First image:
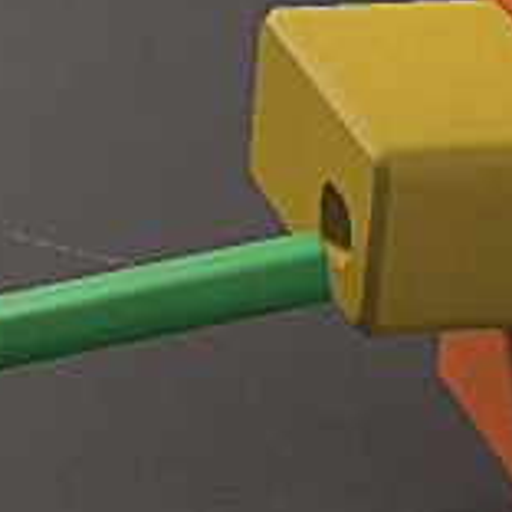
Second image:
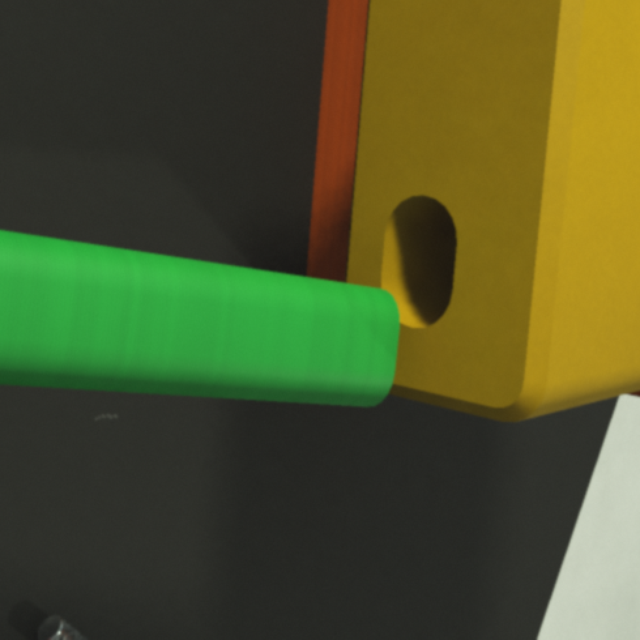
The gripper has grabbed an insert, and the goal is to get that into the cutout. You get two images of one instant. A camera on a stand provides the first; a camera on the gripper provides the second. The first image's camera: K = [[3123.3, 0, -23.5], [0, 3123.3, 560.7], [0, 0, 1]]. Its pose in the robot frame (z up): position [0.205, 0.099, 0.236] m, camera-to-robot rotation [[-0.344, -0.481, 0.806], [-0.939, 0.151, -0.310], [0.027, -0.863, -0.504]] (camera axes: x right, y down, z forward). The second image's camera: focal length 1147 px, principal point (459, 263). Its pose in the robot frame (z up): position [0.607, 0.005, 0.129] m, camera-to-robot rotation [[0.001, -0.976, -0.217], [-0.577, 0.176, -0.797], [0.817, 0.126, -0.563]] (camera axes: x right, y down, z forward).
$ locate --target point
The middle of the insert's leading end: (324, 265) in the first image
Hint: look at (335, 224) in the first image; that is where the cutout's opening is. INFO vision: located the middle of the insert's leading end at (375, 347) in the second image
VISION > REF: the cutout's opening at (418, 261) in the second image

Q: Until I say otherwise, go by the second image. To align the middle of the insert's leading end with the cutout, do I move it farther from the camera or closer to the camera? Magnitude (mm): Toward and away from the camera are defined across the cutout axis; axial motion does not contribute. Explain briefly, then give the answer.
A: The second image: tip at (375, 347), cutout at (418, 261)
The first image: tip at (324, 265), cutout at (335, 224)
Let g be the gap along the axis, d the offset away from the second image's camera, and s the offset downward in the second image
s ≈ 9.5 mm
In the second image it looks 5.2 mm out along the axis: 0.6 g + 0.8 d - 0.05 s = 5.2
In the first image it looks 1.7 mm out along the axis: 0.96 g + 0.07 d - 0.29 s = 1.7
Solving: g = 4.4 mm, d = 3.8 mm
Answer: 3.8 mm closer
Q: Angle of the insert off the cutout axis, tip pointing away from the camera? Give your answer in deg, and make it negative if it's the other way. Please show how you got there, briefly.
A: If it were straight, the insert would be seen about 39° from end-on
It's seen about 51° from end-on
Its back end leans 51 - 39 = 12° farther from the camera, so its tip points closer to the camera
Answer: -12
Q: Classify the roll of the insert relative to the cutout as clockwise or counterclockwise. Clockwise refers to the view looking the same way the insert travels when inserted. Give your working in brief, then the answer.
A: Across its tip, its midline runs from (368, 406) to (381, 289)
Matched to the cutout, that would run from (365, 405) to (385, 289)
So it's rolled about 6° counterclockwise
Answer: counterclockwise
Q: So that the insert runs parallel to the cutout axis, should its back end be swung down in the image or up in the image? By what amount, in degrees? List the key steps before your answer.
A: Tip at (375, 347)
30 mm back along its center line: (136, 321)
If it were straight, that would be at (172, 373)
The difference has a component of 53.5 px up in the image
At about 10.52 px/mm, that's 53.5 / 10.52 = 5.1 mm
Its back end leans asin(5.1 / 30) = 10° that way, so its tip points down in the image
Answer: 10° down
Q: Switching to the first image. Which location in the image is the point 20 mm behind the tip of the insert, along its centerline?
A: (187, 293)
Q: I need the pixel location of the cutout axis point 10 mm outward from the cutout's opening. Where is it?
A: (269, 227)
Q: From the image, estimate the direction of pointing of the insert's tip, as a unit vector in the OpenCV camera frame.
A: [0.98, -0.20, -0.04]
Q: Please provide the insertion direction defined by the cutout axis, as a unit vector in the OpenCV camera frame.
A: [0.98, -0.07, 0.18]
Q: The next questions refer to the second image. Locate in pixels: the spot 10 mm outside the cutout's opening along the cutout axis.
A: (363, 263)
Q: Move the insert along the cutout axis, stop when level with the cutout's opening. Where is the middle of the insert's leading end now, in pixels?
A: (398, 344)
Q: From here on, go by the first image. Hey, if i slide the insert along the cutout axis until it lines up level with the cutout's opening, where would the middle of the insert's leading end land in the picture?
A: (354, 263)
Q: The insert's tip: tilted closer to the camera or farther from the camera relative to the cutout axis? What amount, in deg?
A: 12° closer
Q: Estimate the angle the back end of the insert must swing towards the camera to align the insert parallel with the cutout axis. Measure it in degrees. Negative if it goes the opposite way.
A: 12
